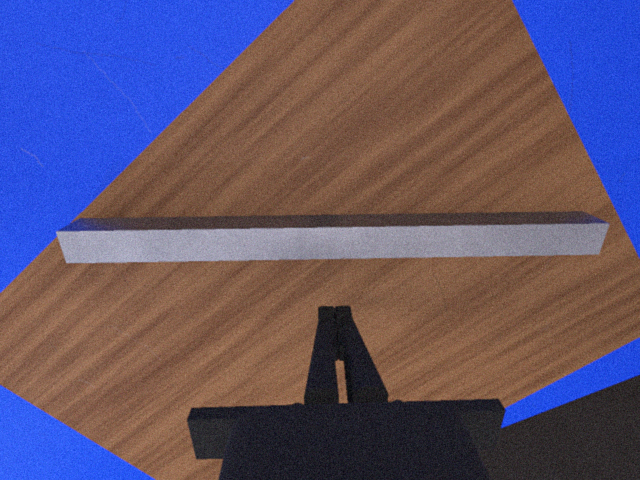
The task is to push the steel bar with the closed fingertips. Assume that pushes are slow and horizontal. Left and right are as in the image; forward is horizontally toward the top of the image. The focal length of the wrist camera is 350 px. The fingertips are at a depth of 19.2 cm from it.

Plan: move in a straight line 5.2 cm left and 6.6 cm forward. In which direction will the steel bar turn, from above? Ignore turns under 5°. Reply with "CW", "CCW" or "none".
CW

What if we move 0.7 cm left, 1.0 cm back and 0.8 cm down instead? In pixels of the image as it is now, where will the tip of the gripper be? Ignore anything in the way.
(320, 318)

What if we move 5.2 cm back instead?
(332, 383)

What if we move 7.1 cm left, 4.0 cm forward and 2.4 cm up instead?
(176, 271)

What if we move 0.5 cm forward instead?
(333, 304)
